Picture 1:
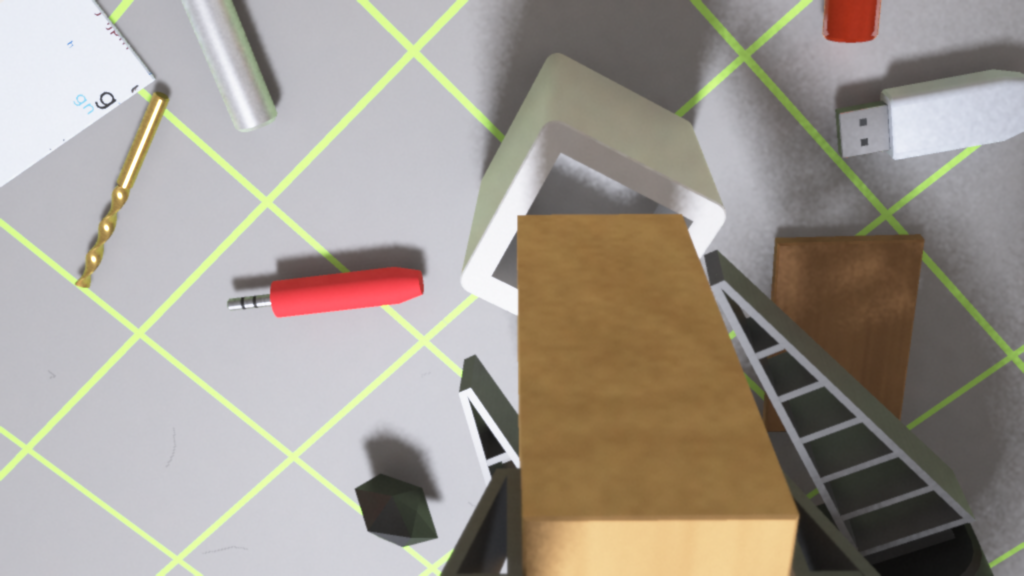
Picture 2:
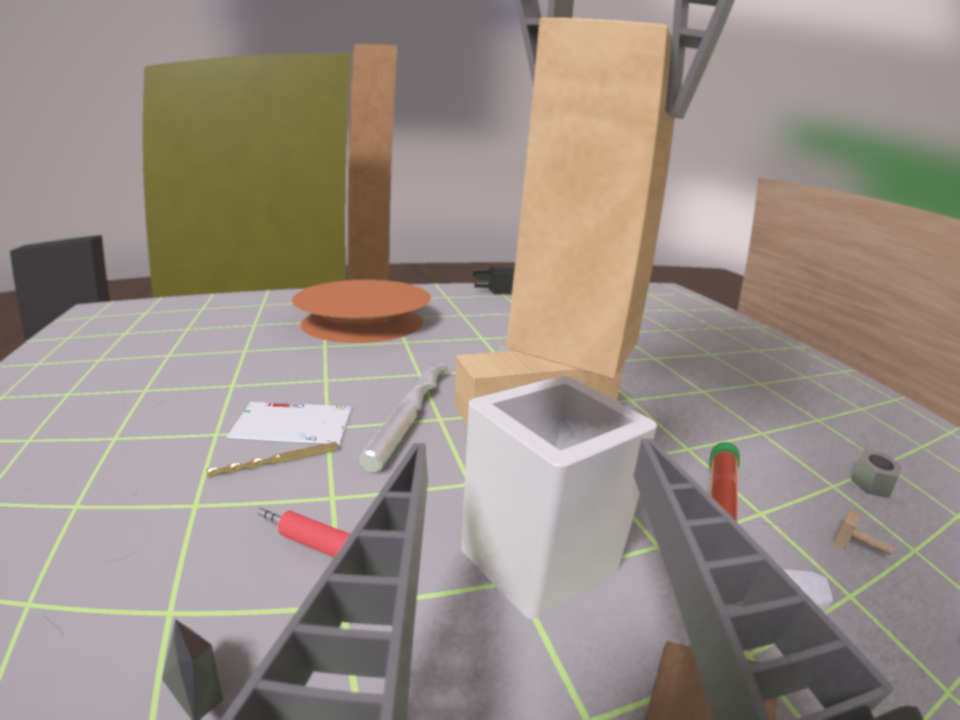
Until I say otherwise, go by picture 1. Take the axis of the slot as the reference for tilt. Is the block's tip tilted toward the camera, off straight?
Yes.
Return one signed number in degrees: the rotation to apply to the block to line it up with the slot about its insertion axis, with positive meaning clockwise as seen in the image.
28
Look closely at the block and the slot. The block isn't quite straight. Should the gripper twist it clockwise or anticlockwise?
clockwise
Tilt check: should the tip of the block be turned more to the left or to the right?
right
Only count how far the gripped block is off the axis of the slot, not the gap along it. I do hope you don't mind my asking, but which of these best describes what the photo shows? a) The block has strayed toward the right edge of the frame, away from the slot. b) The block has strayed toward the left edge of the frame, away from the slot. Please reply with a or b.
a
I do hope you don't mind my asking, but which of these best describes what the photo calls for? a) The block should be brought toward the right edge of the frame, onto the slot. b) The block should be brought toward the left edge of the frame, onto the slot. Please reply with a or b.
b
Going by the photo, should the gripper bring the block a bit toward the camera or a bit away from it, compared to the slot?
A bit away from the camera, 1.2 mm.
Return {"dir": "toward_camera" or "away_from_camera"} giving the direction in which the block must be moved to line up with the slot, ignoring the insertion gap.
{"dir": "away_from_camera"}
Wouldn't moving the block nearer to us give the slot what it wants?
No
